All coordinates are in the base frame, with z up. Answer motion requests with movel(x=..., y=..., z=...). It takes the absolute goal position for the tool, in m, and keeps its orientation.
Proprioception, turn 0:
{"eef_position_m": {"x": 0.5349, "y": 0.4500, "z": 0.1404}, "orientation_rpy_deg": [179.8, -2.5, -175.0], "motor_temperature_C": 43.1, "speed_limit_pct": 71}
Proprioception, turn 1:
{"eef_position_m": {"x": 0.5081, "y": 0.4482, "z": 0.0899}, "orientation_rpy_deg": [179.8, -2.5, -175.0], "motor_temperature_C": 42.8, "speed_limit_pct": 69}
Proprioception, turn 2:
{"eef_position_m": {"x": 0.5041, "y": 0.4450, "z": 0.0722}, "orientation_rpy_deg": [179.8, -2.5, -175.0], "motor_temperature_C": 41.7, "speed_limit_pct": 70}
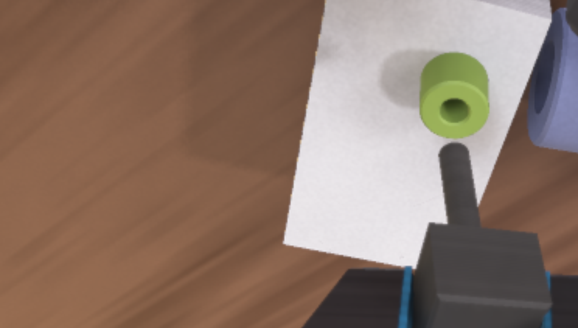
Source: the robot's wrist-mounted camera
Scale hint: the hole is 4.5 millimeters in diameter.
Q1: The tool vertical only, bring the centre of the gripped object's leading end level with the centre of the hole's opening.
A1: movel(x=0.5041, y=0.4450, z=0.0578)
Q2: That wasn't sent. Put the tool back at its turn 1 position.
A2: movel(x=0.5081, y=0.4482, z=0.0899)
